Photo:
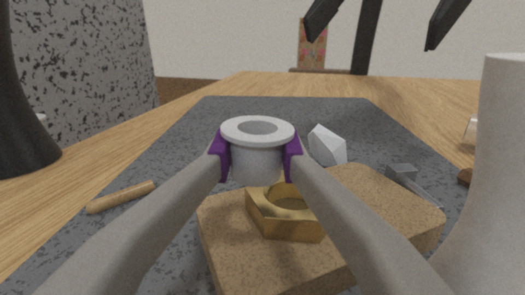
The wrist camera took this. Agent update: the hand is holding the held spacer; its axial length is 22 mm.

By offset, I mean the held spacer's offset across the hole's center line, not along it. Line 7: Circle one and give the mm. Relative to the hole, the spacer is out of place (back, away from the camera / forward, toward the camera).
Forward, toward the camera, 5.8 mm

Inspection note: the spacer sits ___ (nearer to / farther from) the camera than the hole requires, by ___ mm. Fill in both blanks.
Nearer to, 5.8 mm

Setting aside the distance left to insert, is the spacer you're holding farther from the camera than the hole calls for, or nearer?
Nearer

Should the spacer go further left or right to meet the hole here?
right

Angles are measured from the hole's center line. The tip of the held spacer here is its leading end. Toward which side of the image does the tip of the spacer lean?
Left

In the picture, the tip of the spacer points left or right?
left
